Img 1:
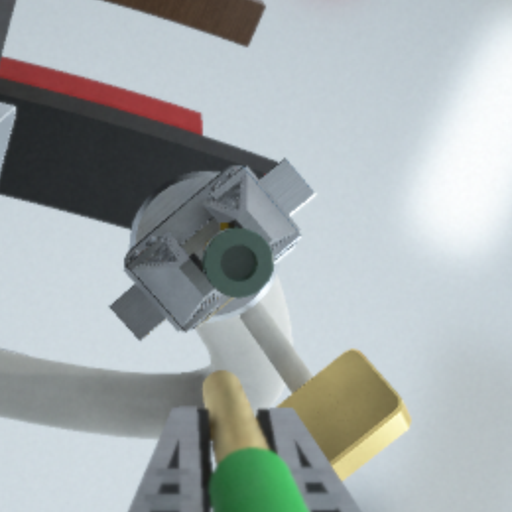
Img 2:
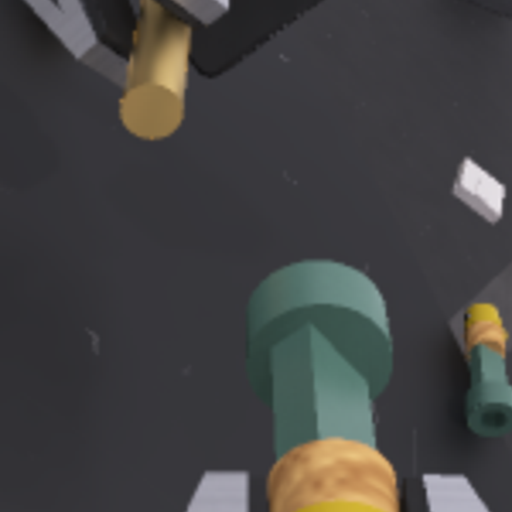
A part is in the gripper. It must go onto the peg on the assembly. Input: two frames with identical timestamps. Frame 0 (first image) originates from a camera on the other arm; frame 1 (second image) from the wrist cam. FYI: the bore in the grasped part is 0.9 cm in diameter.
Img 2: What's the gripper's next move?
Move the part 21 mm left and 16 mm closer to the camera. Then push it straight on.
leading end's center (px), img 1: (239, 263)
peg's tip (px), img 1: (221, 389)
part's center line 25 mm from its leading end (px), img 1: (230, 258)
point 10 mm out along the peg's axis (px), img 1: (218, 379)
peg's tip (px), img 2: (151, 111)
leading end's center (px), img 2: (315, 318)
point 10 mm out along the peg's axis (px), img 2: (146, 144)
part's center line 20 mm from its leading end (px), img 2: (325, 421)
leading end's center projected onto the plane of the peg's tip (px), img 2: (306, 212)
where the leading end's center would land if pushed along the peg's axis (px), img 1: (250, 269)

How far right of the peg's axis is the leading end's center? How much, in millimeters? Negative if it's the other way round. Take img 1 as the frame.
6

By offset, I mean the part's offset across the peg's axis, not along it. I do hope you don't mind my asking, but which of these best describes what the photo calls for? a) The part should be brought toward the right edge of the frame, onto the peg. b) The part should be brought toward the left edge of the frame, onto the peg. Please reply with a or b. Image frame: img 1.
b

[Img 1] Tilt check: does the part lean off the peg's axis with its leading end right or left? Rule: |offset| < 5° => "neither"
neither
